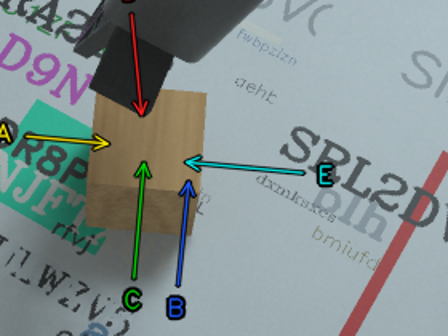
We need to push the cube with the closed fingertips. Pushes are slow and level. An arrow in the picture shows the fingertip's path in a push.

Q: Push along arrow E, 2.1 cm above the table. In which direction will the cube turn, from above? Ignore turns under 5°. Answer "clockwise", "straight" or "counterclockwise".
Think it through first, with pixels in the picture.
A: The push goes from (303, 173) to (186, 162).
In the picture, it goes mostly left.
The center of mass is at (144, 160).
The push's line passes through the center of mass.
Pushing left, through the center of mass, slides it with almost no turn.
Answer: straight
